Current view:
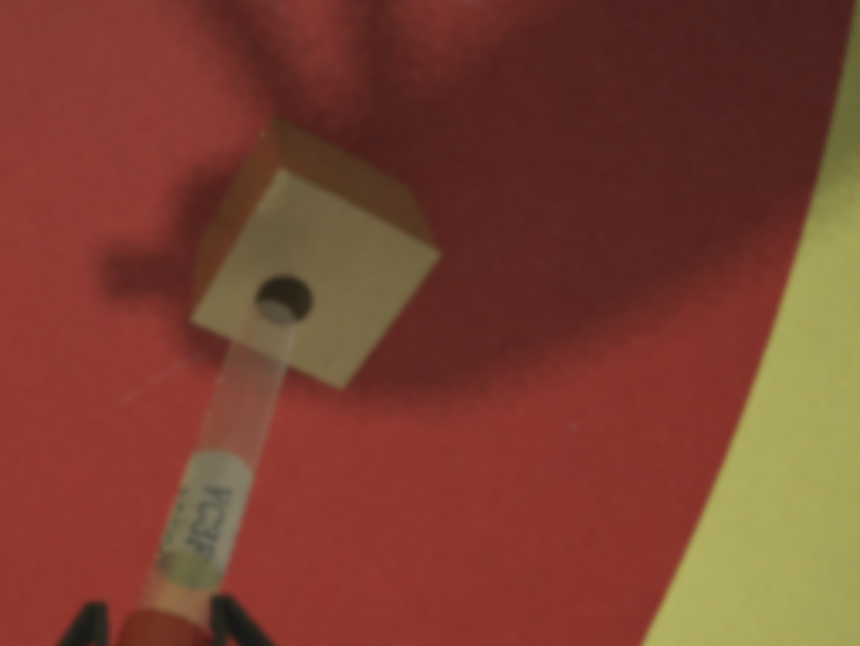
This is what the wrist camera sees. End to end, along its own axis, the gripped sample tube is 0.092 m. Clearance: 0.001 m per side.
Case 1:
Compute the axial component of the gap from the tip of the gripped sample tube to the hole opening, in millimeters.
16 mm
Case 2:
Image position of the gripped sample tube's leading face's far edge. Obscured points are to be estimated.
(272, 338)
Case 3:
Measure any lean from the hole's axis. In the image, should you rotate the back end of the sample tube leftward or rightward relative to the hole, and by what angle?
Rightward, 14.3°
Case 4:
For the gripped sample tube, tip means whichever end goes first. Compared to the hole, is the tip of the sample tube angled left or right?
Right.
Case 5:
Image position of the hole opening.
(284, 301)
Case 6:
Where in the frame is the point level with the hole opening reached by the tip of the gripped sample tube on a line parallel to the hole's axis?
(267, 285)
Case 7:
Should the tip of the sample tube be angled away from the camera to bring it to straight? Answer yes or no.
yes
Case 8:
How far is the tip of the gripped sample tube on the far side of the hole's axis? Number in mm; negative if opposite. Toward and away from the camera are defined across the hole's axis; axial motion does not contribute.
-5
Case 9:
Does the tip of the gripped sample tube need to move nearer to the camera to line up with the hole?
no
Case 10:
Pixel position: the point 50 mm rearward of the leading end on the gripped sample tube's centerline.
(214, 489)
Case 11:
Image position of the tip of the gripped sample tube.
(270, 319)
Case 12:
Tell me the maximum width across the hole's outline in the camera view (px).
59 px
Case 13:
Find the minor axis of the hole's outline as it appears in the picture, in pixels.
51 px
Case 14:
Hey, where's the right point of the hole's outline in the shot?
(313, 298)
